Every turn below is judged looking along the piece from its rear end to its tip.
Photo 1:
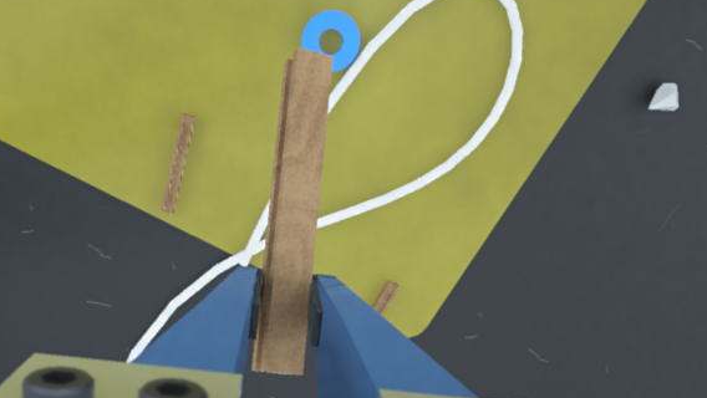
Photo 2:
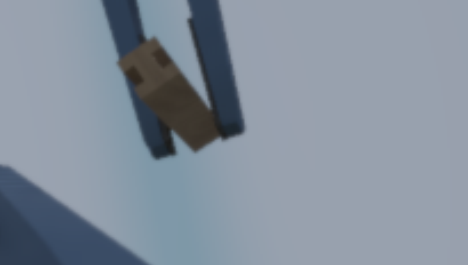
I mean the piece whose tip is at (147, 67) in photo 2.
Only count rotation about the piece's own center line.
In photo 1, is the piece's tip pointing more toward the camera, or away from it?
Away
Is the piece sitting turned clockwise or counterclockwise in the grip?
Clockwise
